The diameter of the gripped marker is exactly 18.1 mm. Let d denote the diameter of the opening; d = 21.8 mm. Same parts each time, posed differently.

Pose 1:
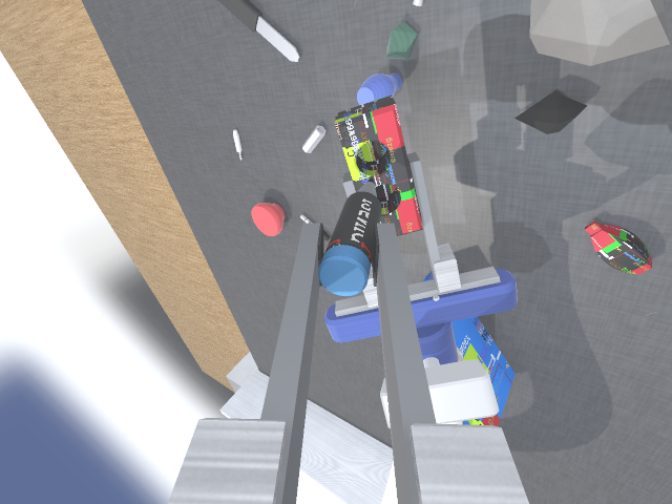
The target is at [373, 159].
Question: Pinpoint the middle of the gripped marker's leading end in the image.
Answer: [371, 179]

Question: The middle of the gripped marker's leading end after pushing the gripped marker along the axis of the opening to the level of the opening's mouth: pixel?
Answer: [369, 163]

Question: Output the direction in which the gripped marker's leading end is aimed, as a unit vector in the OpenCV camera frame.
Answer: [0.20, -0.56, 0.81]

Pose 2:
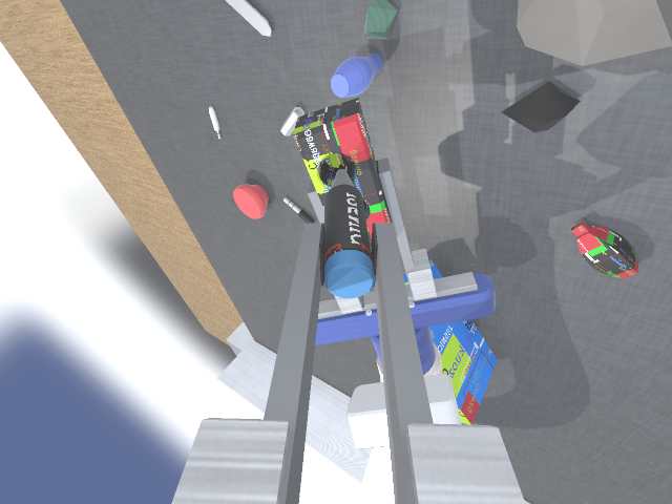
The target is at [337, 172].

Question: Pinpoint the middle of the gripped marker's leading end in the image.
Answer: [341, 165]

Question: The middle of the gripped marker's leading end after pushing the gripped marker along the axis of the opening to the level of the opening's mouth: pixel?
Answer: [341, 165]

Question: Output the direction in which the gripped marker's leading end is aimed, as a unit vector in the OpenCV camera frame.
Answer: [-0.02, -0.66, 0.75]

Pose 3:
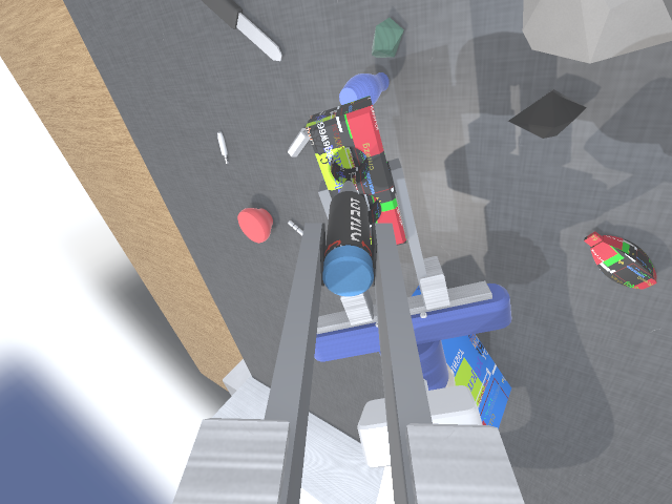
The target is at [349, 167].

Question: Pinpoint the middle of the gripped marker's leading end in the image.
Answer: [348, 178]

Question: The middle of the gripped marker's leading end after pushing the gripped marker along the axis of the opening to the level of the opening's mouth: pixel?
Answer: [348, 178]

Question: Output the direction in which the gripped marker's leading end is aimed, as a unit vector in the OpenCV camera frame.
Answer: [0.04, -0.57, 0.82]

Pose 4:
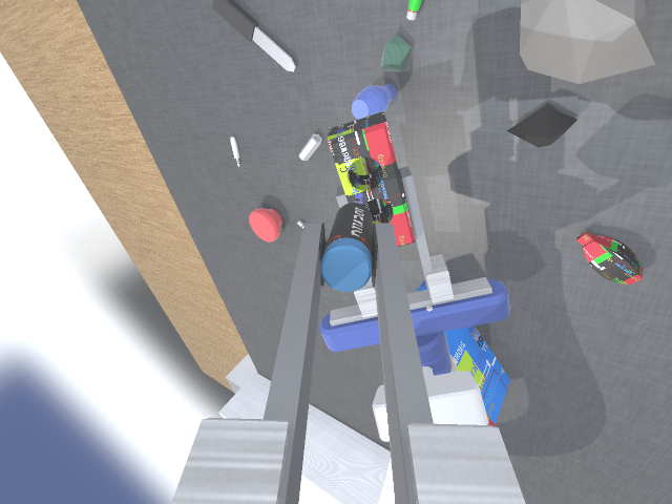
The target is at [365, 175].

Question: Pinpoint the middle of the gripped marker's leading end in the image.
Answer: [357, 200]

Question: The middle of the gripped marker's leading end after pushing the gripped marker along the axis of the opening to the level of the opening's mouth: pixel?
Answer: [356, 184]

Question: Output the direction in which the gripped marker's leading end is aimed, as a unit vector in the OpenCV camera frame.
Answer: [0.10, -0.40, 0.91]

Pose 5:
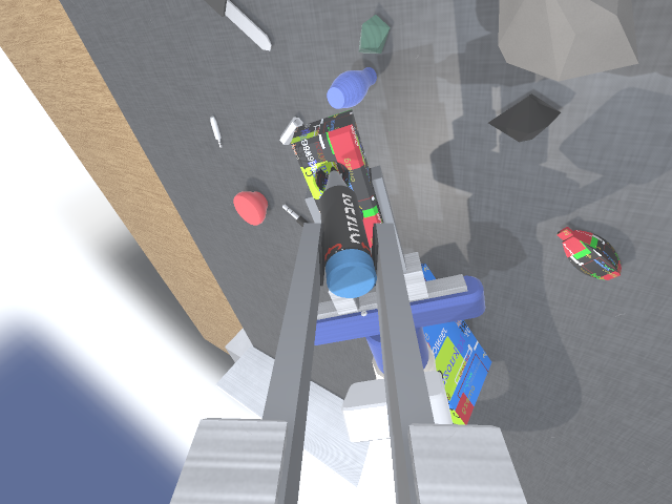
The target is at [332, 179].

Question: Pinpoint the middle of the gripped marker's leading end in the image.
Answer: [332, 167]

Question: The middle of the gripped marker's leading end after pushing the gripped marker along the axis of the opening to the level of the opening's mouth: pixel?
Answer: [333, 159]

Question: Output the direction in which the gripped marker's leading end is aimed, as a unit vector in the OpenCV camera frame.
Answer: [-0.08, -0.64, 0.76]

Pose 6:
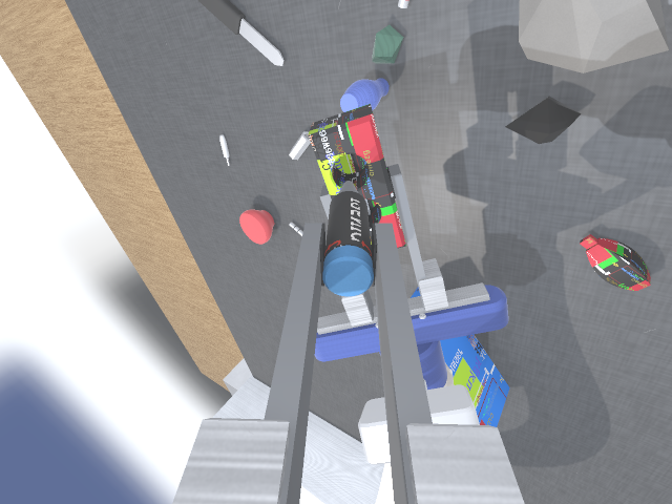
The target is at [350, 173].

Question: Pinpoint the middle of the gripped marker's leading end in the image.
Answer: [348, 178]

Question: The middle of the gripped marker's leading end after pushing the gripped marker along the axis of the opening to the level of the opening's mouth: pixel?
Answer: [348, 175]

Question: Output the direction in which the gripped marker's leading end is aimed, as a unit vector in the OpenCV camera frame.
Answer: [0.04, -0.57, 0.82]

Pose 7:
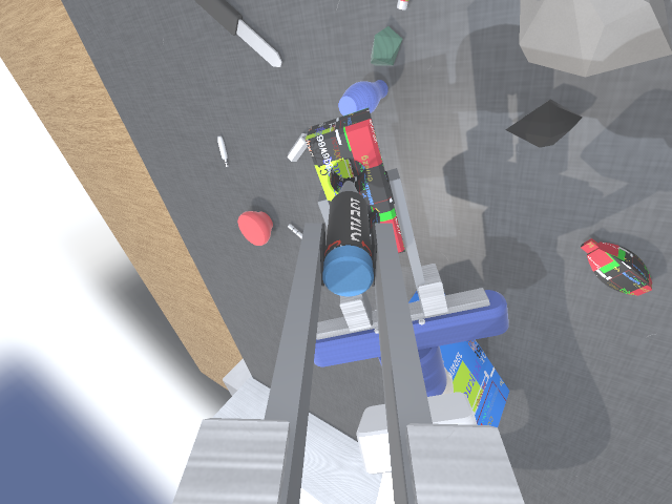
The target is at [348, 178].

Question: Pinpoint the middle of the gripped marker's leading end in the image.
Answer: [348, 178]

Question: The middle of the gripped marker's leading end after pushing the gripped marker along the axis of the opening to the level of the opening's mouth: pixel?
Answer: [348, 178]

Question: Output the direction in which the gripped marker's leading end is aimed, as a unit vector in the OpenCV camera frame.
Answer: [0.04, -0.57, 0.82]

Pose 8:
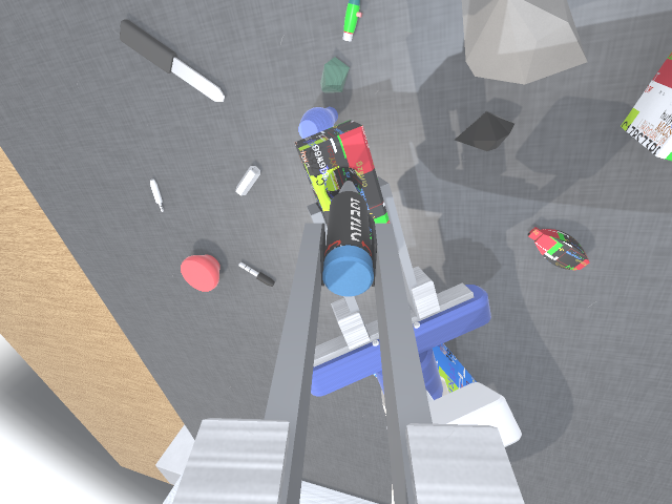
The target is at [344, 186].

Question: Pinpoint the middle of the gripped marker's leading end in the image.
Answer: [348, 178]

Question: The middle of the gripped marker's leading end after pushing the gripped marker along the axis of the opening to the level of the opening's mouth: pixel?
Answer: [348, 178]

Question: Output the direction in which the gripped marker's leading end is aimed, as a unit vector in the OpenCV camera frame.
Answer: [0.04, -0.57, 0.82]
